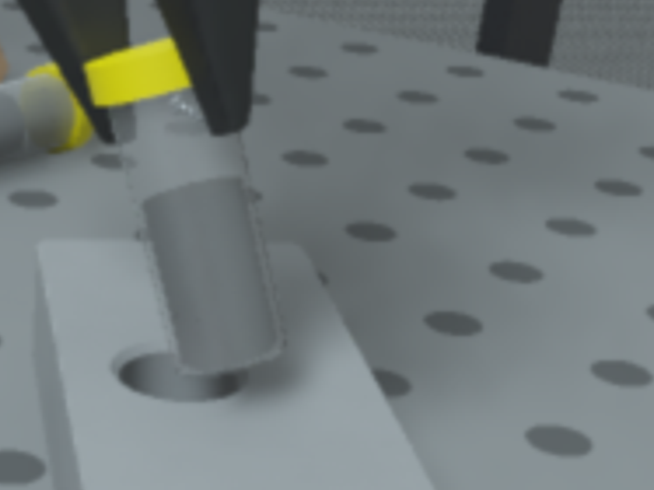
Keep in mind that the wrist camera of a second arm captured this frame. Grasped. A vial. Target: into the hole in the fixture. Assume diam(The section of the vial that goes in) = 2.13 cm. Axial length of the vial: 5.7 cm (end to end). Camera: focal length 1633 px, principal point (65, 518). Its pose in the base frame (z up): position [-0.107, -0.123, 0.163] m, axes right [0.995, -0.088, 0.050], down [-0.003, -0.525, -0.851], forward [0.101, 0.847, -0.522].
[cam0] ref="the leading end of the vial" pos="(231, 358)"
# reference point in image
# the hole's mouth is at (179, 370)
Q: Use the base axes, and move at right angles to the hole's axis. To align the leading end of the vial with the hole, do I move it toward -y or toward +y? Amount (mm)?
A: 8 mm +y

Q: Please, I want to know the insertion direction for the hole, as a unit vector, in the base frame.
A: [0.00, 0.00, -1.00]

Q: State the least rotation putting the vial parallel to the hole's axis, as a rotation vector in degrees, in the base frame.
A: [13, 17, 0]

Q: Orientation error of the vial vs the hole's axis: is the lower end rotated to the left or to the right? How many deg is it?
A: 18.9 degrees right

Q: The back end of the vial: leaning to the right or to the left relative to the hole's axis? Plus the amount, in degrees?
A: 18.9 degrees left

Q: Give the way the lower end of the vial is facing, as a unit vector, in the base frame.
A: [0.28, -0.23, -0.93]

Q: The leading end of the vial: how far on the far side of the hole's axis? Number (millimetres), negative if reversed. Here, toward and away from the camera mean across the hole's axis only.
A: -7

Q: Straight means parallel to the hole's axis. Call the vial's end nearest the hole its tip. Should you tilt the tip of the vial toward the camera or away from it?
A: away

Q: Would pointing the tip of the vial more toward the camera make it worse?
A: Yes
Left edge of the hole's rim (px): (119, 364)
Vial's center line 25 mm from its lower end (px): (199, 225)
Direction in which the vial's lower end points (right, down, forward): [0.26, 0.91, 0.32]
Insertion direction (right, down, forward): [-0.05, 0.85, 0.52]
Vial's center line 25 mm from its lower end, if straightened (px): (245, 229)
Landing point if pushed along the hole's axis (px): (227, 391)
